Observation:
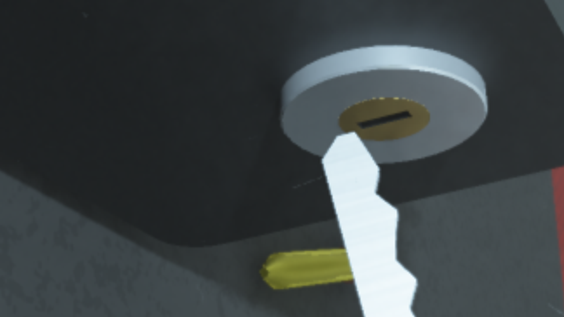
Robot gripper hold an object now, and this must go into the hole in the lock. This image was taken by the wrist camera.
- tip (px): (346, 137)
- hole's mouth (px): (384, 119)
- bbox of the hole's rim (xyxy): [355, 110, 413, 129]
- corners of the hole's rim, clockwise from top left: (355, 123), (407, 110), (413, 116), (362, 129)
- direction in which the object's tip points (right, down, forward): [-0.28, -0.85, 0.45]
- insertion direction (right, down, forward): [-0.08, -0.90, 0.43]
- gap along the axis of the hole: 9 mm
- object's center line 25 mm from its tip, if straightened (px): (355, 308)
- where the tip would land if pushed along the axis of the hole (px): (343, 81)
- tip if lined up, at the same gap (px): (388, 173)

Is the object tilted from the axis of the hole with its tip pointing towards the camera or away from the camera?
away

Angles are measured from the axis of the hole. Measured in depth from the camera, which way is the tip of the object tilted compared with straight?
Away from the camera

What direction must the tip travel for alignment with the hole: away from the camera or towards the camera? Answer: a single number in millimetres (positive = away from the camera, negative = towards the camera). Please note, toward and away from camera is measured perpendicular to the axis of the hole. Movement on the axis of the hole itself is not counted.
13

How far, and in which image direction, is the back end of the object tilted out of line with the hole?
11° to the right

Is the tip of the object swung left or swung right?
It's swung left.

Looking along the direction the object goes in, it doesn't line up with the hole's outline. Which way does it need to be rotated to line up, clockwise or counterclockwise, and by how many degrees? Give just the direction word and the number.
counterclockwise 21

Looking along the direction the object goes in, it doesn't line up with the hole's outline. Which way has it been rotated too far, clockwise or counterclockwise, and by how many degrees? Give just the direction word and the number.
clockwise 21
